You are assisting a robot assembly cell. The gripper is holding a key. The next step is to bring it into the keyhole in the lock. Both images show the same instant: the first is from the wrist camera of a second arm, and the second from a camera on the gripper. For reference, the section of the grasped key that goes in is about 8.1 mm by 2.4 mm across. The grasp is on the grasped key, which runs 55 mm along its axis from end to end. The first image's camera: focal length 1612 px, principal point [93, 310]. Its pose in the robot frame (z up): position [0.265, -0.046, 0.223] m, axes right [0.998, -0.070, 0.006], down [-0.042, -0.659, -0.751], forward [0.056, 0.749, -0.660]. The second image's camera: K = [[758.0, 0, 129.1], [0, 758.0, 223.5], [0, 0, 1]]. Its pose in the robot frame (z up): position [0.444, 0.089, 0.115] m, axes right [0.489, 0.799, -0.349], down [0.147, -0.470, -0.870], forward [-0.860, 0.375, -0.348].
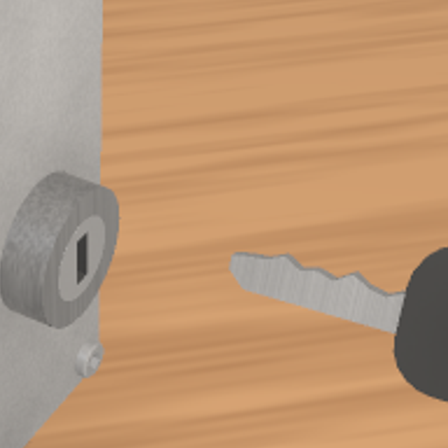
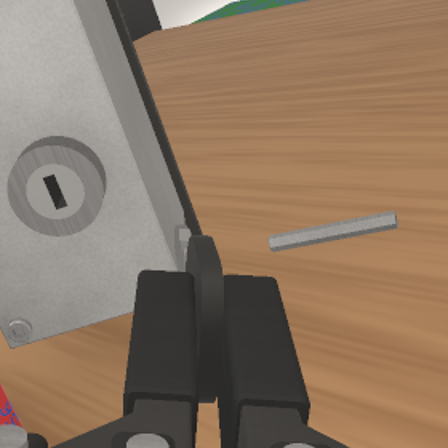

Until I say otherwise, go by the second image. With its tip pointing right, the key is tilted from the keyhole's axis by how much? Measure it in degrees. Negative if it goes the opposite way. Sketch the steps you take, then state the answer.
Tip at [180, 229]
50 mm back along its center line: [206, 339]
If it were straight, that would be at [182, 351]
The difference has a component of 20.1 px right
At about 6.18 px/mm, that's 20.1 / 6.18 = 3.3 mm
Its back end leans asin(3.3 / 50) = 4° that way, so its tip points left
Answer: -4
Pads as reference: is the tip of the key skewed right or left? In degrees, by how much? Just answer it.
left, 5 degrees
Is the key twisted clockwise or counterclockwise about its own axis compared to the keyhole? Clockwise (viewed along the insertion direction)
clockwise
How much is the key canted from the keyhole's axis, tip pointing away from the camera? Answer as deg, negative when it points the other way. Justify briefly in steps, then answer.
Tip at [180, 229]
50 mm back along its center line: [206, 339]
If it were straight, that would be at [182, 351]
The difference has a component of 16.2 px toward the camera
At about 5.37 px/mm, that's 16.2 / 5.37 = 3.0 mm
Its back end leans asin(3.0 / 50) = 3° that way, so its tip points away from the camera
Answer: 3
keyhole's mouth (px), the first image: [82, 258]
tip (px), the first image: [232, 260]
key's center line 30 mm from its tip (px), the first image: [405, 309]
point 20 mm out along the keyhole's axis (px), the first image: [196, 302]
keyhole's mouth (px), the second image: [55, 192]
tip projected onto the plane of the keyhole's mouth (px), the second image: [179, 207]
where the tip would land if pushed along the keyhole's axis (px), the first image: [162, 234]
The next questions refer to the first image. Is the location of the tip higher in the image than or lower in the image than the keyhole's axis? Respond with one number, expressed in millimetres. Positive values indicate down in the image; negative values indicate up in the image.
-8.3
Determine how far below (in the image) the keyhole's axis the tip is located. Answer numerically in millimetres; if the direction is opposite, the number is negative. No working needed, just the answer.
-8.3
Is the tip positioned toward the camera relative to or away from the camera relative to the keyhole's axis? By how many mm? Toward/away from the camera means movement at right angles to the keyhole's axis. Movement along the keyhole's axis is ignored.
away, 28.8 mm
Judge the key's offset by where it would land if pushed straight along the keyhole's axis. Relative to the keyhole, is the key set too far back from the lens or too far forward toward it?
Too far back from the lens, 28.8 mm.
